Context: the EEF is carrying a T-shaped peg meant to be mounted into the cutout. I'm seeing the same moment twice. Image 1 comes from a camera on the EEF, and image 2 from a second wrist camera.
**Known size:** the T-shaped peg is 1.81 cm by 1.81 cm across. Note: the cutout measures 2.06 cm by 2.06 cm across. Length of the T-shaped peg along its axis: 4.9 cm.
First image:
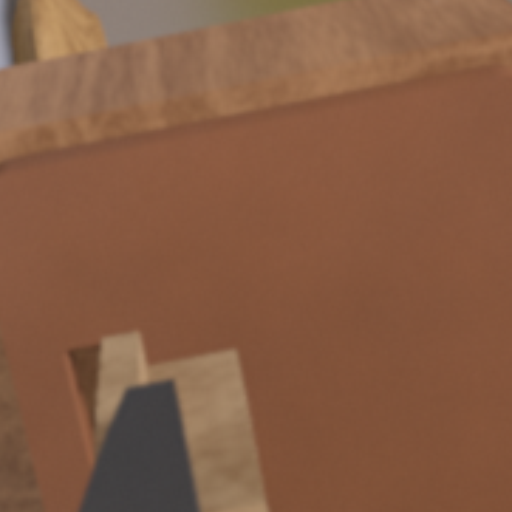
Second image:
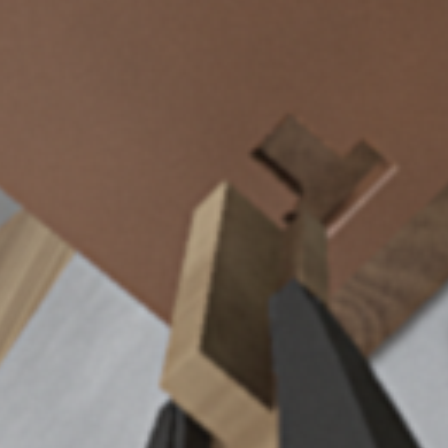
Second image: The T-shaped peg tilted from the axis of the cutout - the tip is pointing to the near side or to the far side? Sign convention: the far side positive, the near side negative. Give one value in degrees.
-2

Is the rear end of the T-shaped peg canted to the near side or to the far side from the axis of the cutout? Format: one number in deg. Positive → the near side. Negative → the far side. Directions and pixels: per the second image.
-2

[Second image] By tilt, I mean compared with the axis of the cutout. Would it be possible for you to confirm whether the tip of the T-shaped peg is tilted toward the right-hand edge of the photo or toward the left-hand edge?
It is tilted toward the right-hand edge.

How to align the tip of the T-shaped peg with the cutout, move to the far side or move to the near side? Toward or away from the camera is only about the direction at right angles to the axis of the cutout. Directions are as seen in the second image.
near side

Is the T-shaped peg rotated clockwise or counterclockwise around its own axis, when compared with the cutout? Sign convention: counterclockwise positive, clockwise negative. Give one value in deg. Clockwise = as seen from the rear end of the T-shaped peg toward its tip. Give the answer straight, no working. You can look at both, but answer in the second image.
0
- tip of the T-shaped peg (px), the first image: (178, 386)
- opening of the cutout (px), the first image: (146, 401)
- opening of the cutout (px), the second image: (313, 171)
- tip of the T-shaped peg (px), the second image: (250, 230)
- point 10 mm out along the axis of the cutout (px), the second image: (318, 193)
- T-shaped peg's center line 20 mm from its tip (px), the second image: (243, 293)
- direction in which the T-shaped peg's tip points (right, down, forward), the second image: [0.08, -0.30, 0.95]
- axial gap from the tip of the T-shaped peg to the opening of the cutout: 18.0 mm
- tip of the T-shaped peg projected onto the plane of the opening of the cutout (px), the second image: (247, 187)
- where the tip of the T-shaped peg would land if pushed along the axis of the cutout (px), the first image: (176, 333)
